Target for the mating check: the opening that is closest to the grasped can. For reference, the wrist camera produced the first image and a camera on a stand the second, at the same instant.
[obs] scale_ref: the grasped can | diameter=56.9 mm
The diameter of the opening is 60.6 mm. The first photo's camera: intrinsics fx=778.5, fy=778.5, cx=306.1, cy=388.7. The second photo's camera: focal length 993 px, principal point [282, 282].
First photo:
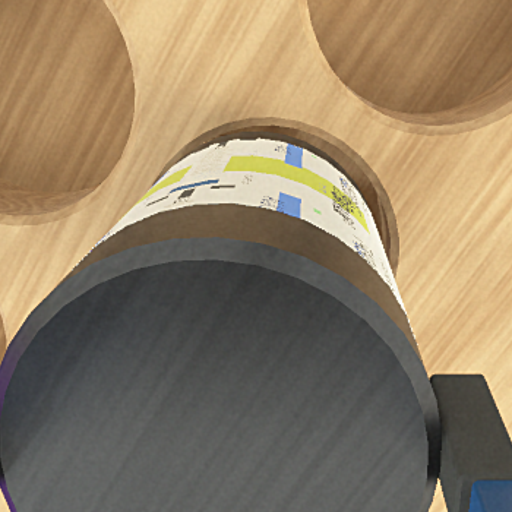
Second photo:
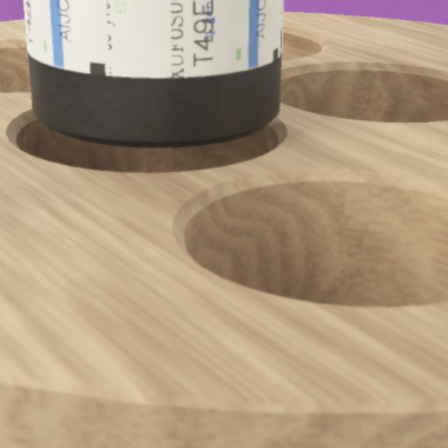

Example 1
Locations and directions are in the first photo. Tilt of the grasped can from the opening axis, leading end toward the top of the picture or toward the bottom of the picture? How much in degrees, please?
0.4° up

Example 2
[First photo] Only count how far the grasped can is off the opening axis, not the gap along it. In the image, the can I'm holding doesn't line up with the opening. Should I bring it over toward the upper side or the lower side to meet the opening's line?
lower

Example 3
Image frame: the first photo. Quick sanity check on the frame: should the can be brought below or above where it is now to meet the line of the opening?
Below
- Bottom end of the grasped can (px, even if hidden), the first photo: [259, 252]
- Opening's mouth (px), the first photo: [269, 254]
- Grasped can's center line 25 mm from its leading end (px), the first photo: [253, 282]
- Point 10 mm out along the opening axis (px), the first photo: [267, 265]
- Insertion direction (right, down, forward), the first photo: [0.00, -0.41, 0.91]
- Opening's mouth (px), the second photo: [149, 127]
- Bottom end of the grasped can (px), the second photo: [158, 113]
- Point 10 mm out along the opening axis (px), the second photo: [148, 84]
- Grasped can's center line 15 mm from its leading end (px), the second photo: [156, 48]
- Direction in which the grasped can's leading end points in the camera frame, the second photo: [-0.03, 0.90, 0.43]
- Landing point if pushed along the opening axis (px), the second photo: [158, 125]
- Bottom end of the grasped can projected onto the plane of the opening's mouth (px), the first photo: [260, 249]

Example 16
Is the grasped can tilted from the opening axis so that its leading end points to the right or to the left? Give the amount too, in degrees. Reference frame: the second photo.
0.3° right
